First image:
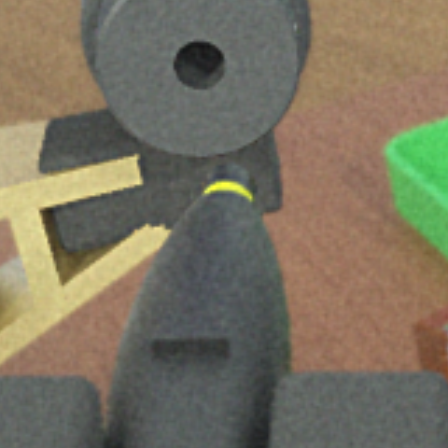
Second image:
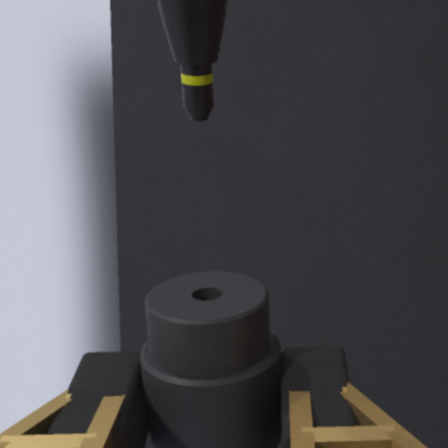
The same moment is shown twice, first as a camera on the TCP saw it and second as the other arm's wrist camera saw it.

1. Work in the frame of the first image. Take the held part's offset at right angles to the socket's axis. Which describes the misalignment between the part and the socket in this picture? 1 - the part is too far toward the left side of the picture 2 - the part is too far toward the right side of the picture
2

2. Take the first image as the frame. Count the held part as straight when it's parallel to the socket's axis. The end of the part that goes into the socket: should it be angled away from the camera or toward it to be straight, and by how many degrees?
Away from the camera, 2°

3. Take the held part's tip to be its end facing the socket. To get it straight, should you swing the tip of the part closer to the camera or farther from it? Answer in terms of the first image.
farther

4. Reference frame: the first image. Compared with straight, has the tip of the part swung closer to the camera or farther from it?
closer

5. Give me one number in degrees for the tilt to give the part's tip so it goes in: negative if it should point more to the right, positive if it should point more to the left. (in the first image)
+6°
